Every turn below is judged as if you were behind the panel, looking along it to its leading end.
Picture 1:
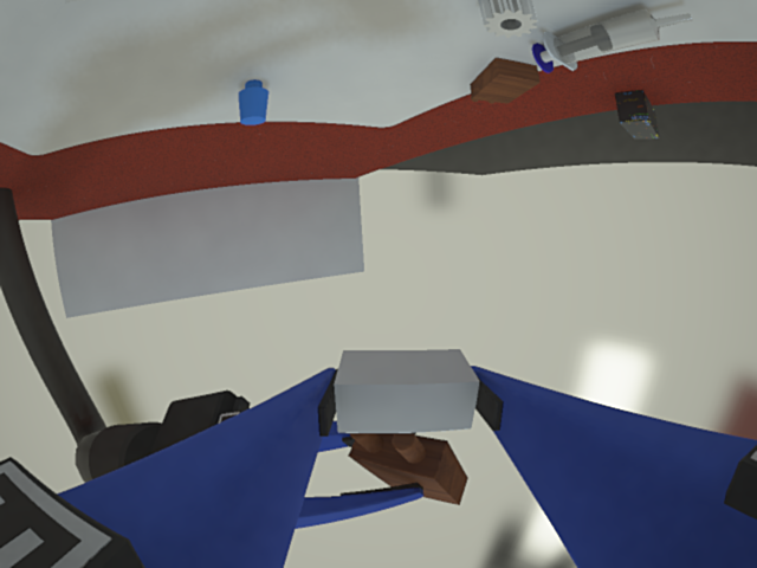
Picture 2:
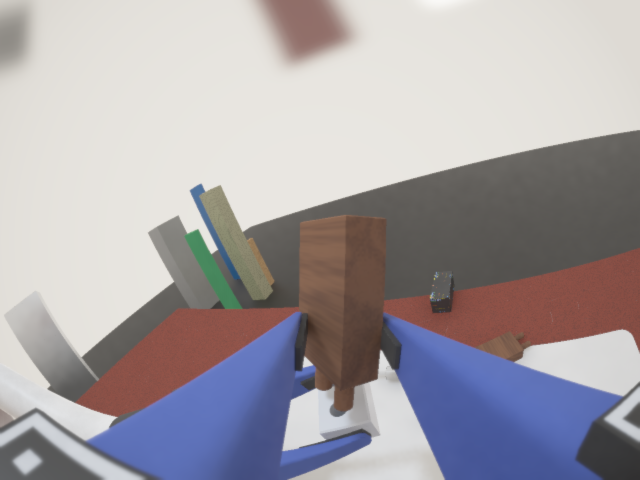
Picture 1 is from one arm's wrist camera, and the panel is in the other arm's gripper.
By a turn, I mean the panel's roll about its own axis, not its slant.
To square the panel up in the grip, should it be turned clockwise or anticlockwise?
clockwise
